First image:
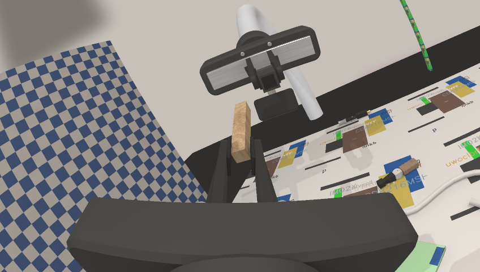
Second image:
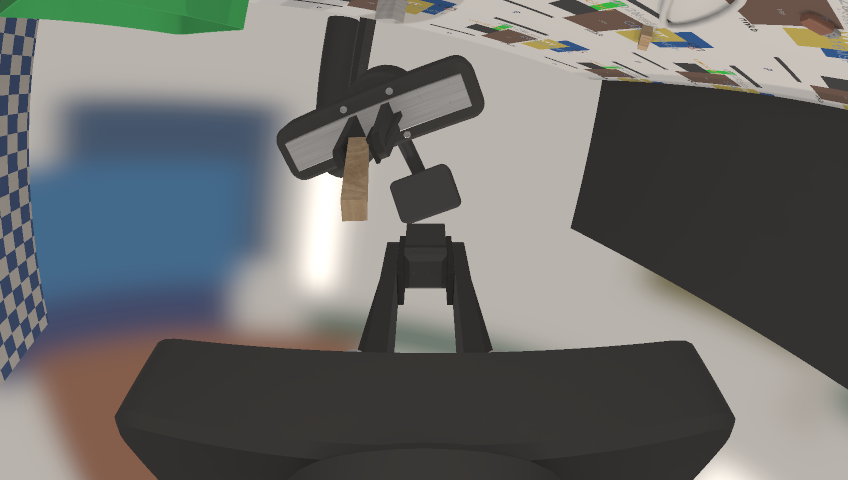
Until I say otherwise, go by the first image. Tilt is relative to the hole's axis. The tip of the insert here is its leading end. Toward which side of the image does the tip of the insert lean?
Right
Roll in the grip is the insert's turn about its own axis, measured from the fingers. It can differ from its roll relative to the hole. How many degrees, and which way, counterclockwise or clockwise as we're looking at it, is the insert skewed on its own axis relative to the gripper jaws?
23 degrees counterclockwise
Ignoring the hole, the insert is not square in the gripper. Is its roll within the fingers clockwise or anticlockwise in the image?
Anticlockwise
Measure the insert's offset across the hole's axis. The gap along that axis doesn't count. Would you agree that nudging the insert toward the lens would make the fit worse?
No
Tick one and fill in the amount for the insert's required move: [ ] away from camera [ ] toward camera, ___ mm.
Toward camera, 17.9 mm
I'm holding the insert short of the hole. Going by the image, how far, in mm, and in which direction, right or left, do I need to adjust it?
27.3 mm, right
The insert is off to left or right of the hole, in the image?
Left
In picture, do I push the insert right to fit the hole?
Yes
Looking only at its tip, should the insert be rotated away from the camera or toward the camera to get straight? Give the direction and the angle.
Away from the camera, 9°
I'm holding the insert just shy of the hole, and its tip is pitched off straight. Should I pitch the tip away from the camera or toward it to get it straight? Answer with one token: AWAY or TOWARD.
AWAY
